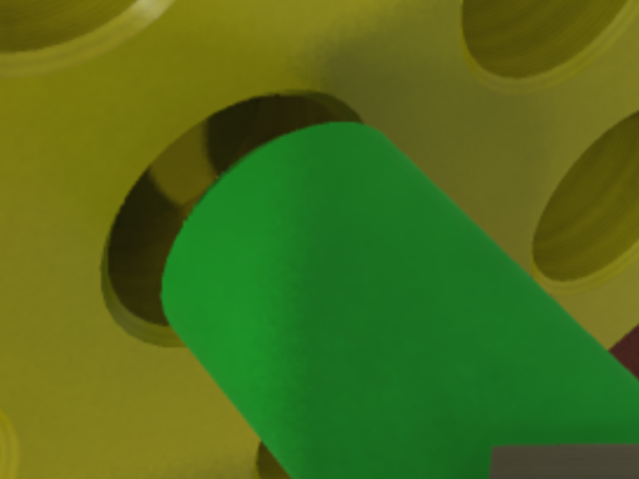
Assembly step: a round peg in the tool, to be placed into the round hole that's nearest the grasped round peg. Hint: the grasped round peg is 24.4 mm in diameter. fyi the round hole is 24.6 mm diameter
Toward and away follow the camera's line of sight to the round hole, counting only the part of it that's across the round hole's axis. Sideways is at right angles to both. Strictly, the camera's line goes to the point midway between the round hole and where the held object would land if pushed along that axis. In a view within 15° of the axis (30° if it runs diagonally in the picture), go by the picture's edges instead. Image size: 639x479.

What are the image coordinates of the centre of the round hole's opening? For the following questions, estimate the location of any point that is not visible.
(245, 223)

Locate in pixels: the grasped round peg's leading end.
(275, 224)

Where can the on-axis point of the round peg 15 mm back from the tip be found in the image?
(376, 335)

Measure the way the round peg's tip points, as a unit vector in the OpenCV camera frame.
[-0.63, -0.57, 0.52]

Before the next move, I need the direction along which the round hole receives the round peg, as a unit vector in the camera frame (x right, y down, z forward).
[-0.63, -0.54, 0.56]

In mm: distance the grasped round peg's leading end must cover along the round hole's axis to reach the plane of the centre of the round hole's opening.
1.9 mm

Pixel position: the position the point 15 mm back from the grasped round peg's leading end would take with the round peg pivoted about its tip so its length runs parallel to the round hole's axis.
(376, 330)

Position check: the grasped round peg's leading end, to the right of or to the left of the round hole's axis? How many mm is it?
1.8 mm right

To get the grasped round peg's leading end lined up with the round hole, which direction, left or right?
left

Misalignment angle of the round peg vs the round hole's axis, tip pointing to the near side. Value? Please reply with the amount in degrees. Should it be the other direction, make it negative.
3
